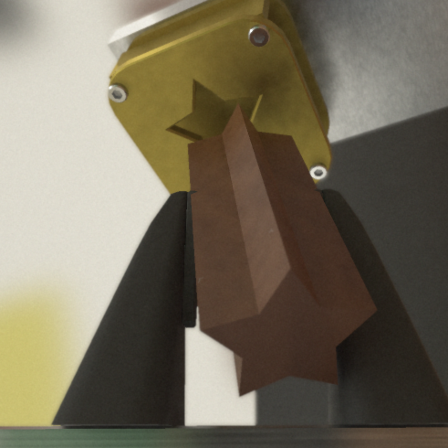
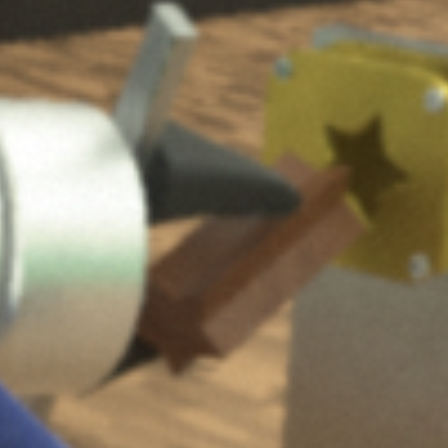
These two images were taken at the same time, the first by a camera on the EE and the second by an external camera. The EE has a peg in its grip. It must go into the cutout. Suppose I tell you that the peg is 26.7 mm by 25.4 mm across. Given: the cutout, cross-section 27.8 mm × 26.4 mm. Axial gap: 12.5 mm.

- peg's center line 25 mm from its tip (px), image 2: (266, 244)
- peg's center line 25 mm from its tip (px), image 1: (253, 203)
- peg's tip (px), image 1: (240, 155)
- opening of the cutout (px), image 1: (220, 127)
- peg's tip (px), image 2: (318, 199)
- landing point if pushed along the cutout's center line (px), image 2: (346, 190)
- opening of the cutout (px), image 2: (359, 168)
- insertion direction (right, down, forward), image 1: [0.07, -0.69, 0.72]
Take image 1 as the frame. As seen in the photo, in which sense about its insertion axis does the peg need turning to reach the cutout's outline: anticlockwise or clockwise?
anticlockwise
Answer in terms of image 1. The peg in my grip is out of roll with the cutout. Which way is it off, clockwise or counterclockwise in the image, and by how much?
Clockwise, by 23°.
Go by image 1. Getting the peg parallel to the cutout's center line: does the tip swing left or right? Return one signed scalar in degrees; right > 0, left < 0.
9
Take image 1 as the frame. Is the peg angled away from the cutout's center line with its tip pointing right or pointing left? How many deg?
9° left
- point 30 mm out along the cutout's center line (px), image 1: (205, 197)
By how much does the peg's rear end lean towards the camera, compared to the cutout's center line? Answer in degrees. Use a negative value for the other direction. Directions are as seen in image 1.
13
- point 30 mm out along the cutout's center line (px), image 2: (289, 188)
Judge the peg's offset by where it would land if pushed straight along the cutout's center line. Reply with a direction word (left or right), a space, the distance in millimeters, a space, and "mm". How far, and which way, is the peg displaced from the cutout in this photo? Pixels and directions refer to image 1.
right 6.8 mm
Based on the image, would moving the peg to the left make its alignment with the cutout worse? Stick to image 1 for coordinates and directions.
No
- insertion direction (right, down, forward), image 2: [0.60, -0.19, 0.78]
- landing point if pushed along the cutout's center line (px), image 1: (244, 128)
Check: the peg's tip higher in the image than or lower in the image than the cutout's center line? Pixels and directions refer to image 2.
lower
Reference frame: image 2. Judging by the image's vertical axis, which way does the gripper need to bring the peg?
Up
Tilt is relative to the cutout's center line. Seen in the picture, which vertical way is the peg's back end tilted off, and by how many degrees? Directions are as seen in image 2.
Down, 16°
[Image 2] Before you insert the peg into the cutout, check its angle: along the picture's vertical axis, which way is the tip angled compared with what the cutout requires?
Up
